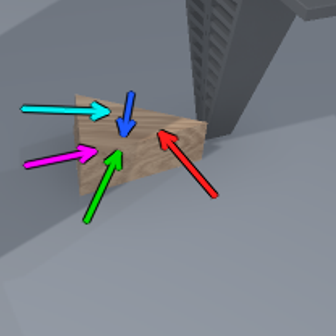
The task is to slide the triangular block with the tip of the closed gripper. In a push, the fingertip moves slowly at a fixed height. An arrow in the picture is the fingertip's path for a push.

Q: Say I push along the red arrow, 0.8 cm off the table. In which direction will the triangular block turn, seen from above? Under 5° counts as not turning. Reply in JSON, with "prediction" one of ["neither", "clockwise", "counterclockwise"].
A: {"prediction": "counterclockwise"}
